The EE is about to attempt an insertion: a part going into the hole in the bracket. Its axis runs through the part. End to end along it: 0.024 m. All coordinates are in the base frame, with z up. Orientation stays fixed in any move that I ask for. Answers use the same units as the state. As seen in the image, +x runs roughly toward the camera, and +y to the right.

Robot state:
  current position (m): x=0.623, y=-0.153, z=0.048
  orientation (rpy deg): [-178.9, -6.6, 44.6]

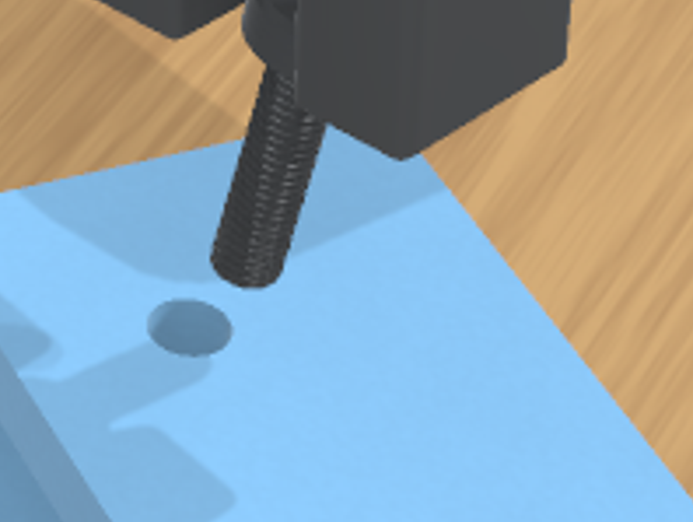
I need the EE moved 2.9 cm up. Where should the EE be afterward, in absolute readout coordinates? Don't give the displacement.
x=0.623, y=-0.153, z=0.077
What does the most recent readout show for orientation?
[-178.9, -6.6, 44.6]
